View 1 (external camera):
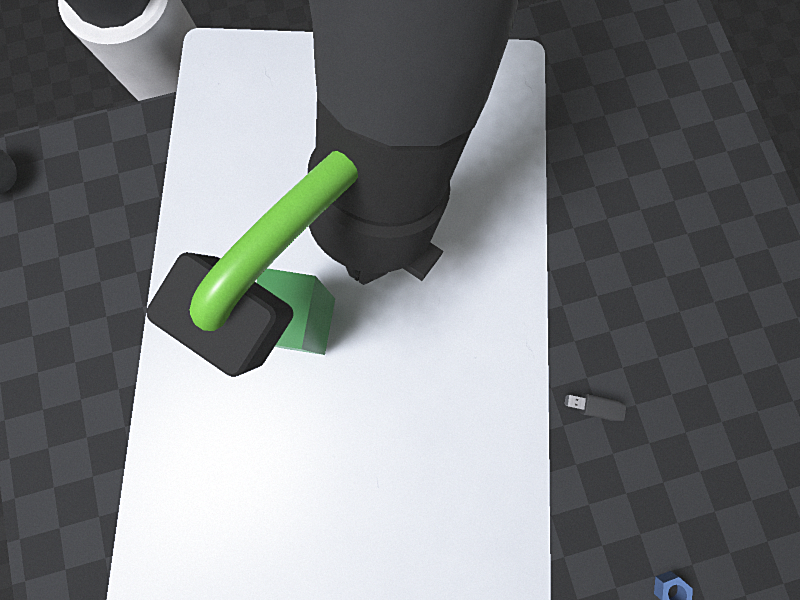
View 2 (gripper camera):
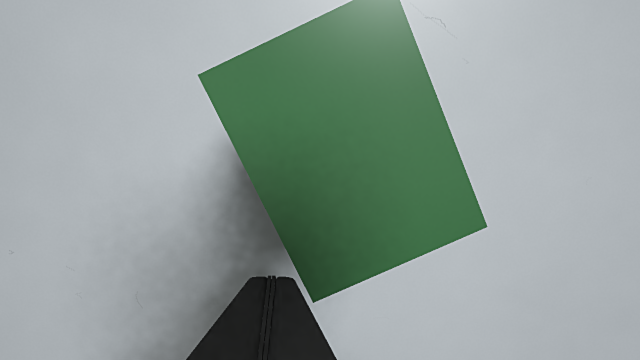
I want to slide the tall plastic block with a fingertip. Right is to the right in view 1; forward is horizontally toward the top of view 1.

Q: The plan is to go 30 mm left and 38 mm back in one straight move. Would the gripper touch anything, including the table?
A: Yes.
